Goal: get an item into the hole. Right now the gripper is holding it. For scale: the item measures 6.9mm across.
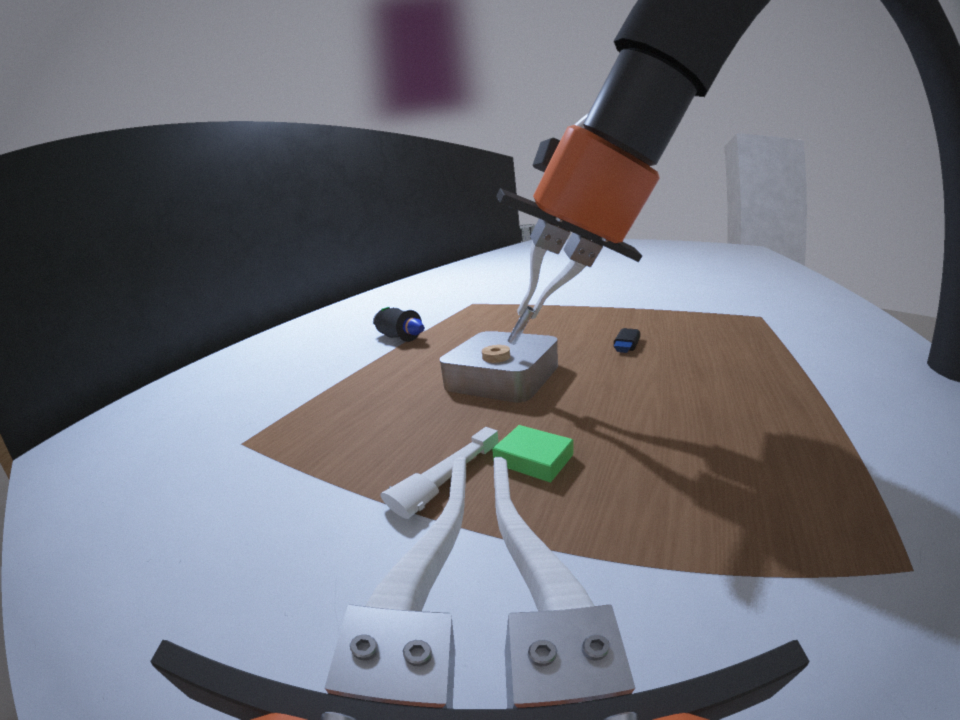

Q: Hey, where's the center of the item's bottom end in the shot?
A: (511, 341)
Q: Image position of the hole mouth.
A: (495, 349)
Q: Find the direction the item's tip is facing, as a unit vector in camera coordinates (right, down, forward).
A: [-0.38, 0.72, 0.58]
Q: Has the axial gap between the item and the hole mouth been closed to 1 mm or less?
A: no
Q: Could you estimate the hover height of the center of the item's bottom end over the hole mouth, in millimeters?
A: 6 mm
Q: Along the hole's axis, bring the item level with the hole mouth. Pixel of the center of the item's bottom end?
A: (512, 349)
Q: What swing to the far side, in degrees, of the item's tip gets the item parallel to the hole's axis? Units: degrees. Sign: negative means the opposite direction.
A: -17
